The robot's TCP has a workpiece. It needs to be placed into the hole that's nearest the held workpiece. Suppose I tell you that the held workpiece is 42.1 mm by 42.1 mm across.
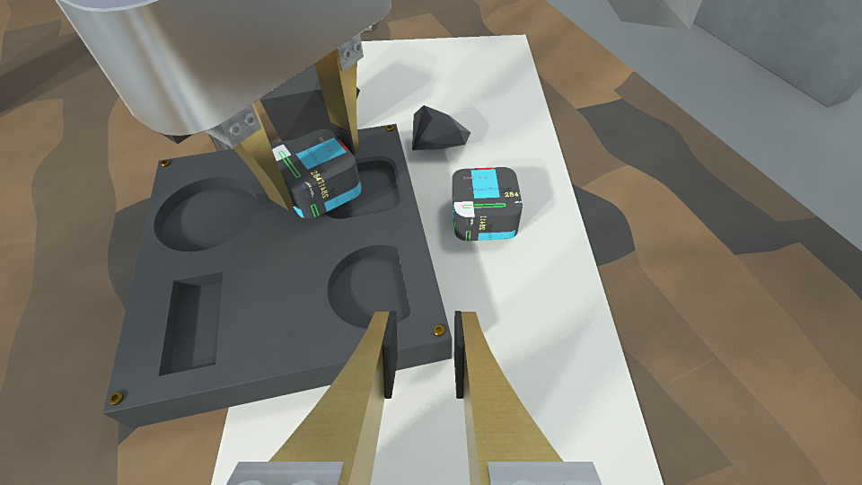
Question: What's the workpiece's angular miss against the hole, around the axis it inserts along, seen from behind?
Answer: 22 degrees counterclockwise

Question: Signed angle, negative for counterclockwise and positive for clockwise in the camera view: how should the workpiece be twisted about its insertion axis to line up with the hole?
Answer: 22°

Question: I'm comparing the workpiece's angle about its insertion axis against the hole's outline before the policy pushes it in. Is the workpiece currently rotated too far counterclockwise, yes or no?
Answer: Yes.

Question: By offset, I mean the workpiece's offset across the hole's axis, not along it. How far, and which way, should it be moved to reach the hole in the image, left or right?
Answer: 24.2 mm right

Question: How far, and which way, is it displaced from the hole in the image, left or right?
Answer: 24.2 mm left

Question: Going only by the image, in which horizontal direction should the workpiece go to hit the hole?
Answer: Rightward

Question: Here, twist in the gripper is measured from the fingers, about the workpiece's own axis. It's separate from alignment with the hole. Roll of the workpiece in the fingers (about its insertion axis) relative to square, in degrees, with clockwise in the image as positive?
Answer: 20°

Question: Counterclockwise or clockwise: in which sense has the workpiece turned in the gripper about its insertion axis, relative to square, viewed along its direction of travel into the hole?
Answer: Clockwise

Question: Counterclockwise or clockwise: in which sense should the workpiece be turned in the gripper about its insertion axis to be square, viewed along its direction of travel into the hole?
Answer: Counterclockwise
